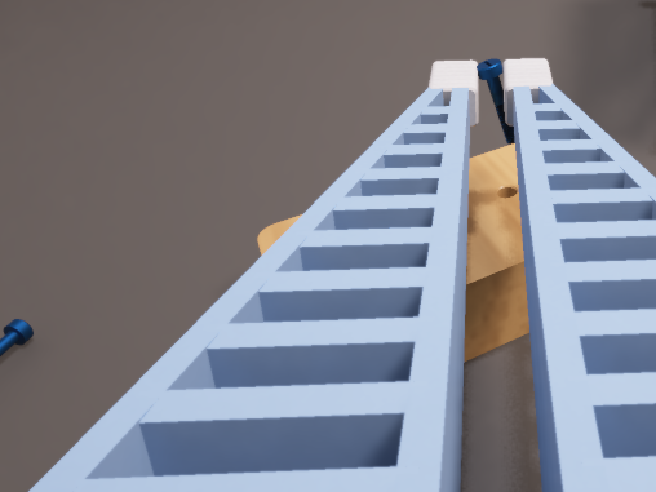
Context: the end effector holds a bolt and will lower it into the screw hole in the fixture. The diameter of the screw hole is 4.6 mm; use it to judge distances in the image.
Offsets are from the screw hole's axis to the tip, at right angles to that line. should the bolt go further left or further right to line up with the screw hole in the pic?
further left

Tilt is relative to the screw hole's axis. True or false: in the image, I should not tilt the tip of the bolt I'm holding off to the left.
False

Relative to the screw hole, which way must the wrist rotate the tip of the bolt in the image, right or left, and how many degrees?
Left, 10.9 degrees

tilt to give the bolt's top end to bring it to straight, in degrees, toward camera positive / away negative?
+3.9°

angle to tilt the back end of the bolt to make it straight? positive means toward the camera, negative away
+3.9°
